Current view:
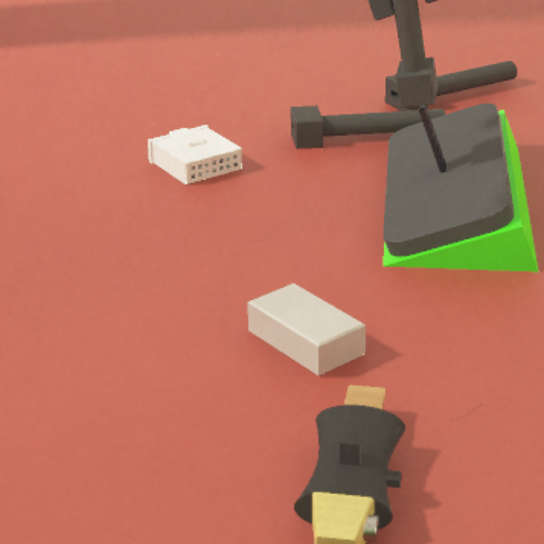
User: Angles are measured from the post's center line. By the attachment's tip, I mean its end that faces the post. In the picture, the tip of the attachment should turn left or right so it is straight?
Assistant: right
